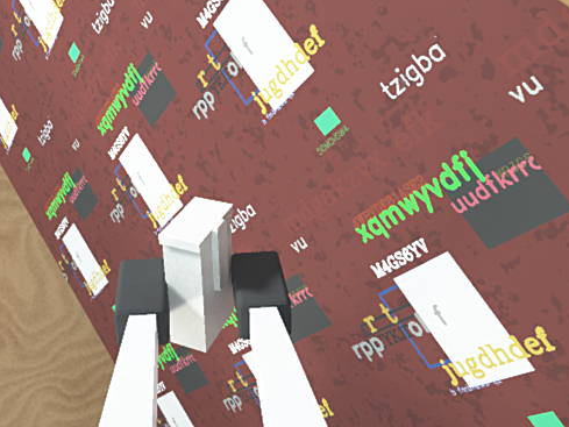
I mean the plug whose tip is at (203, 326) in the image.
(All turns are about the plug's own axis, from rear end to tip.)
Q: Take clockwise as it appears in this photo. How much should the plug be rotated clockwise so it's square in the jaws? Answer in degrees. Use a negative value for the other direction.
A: -28

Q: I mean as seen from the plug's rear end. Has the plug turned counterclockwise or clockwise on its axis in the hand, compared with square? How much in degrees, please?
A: Clockwise, 28 degrees

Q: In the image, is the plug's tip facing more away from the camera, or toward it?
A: Away

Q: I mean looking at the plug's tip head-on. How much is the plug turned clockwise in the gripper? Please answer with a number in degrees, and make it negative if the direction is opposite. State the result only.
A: -28
